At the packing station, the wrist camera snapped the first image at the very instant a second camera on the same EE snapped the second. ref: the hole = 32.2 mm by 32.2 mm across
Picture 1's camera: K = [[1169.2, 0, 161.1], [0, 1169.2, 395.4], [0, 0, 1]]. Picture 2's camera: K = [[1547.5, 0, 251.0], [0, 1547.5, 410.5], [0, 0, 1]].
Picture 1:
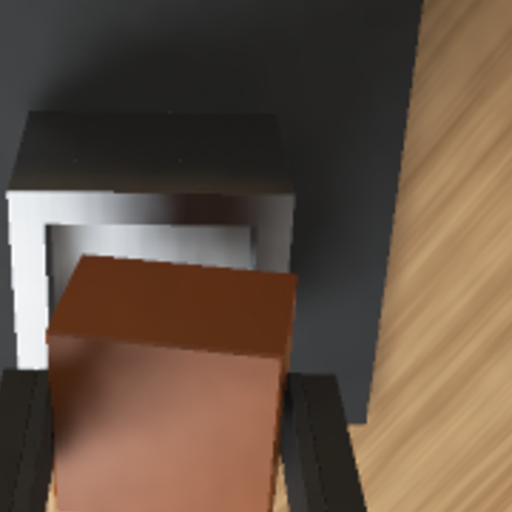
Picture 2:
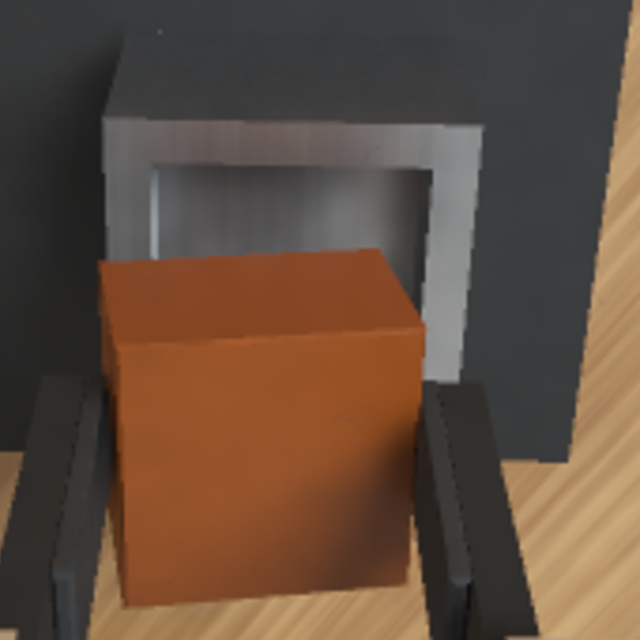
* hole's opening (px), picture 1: x=149, y=318
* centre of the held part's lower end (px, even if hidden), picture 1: x=186, y=353
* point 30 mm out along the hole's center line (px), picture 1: x=148, y=427
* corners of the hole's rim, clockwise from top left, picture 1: x=43, y=223, x=257, y=226, x=246, y=403, x=51, y=401
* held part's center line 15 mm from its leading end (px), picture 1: x=169, y=413
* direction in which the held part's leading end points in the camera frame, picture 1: [0.17, -0.57, 0.80]
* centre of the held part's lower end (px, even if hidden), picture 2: x=238, y=379
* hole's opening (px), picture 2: x=287, y=293
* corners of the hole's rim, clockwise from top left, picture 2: x=149, y=163, x=433, y=168, x=414, y=413, x=154, y=408
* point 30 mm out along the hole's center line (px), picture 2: x=289, y=423
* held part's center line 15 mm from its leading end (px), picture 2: x=260, y=445
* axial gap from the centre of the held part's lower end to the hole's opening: 15.5 mm
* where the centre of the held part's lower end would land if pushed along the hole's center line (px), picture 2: x=241, y=316
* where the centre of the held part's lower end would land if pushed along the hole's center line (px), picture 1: x=184, y=301
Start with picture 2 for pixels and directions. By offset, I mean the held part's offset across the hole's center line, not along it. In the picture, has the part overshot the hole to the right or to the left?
It has overshot to the left.
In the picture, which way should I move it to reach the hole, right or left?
right
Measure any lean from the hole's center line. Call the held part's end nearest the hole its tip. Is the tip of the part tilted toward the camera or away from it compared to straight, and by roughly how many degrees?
Away from the camera, 2°
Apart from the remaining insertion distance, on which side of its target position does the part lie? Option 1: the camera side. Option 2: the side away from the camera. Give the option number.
2
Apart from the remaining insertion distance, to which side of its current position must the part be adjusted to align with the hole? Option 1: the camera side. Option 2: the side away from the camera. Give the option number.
1
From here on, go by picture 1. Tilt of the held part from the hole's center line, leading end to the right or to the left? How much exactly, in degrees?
right, 10°
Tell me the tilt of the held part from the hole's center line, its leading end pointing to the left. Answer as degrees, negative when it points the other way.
-10
